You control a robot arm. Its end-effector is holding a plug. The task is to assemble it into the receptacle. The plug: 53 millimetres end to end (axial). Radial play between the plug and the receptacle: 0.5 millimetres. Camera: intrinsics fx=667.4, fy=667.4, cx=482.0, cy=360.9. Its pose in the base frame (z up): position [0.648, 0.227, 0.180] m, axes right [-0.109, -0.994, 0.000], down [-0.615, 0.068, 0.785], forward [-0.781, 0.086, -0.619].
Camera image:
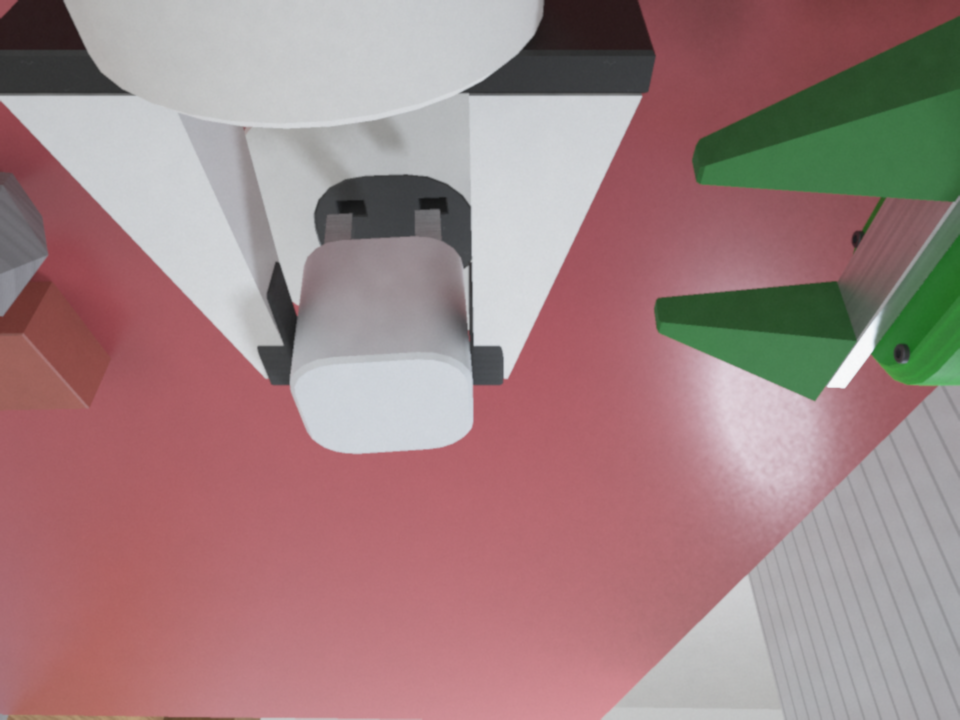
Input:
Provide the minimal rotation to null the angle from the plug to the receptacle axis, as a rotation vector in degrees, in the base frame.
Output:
[-4, 2, 0]

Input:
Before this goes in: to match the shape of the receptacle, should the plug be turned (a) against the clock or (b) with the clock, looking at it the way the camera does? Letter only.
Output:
a

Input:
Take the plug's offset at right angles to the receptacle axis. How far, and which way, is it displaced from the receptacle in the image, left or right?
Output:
2 mm left

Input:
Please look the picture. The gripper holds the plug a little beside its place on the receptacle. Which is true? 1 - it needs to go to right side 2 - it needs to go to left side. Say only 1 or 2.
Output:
1

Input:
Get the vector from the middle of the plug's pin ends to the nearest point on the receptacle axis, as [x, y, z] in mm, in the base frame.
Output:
[-4.4, -0.6, 0.0]

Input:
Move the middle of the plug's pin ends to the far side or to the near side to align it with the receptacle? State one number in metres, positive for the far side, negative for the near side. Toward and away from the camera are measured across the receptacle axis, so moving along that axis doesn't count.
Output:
0.004

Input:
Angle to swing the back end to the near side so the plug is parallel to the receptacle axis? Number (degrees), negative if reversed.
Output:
0

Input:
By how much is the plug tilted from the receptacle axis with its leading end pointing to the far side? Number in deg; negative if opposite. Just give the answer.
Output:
0

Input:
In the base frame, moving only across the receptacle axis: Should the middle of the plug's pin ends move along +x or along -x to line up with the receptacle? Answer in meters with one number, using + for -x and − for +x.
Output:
0.004

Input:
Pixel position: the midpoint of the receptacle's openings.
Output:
[397, 234]

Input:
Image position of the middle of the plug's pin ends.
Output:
[388, 244]

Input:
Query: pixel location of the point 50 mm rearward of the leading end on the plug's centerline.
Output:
[386, 400]

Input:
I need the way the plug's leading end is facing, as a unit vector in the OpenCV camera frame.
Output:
[-0.08, -0.80, 0.60]

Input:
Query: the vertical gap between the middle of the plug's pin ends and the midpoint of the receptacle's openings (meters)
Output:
0.009 m

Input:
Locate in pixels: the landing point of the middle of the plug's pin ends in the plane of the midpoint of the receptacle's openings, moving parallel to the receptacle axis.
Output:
[391, 222]

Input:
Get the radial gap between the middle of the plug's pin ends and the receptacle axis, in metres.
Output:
0.004 m

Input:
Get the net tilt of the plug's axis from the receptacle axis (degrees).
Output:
5°
